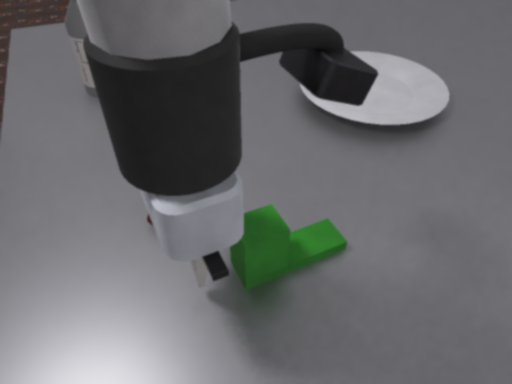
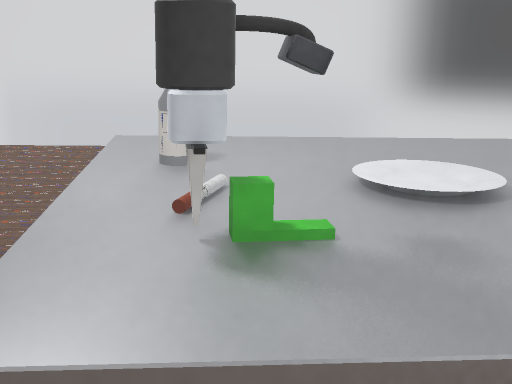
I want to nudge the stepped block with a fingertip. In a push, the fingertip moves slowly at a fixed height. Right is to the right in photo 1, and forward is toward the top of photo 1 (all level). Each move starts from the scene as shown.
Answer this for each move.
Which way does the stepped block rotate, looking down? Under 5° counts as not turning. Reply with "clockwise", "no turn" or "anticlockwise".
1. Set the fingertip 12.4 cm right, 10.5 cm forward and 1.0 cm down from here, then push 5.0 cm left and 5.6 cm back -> clockwise
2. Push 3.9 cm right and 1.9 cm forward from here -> no turn
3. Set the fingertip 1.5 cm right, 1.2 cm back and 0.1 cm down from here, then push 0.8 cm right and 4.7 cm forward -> clockwise
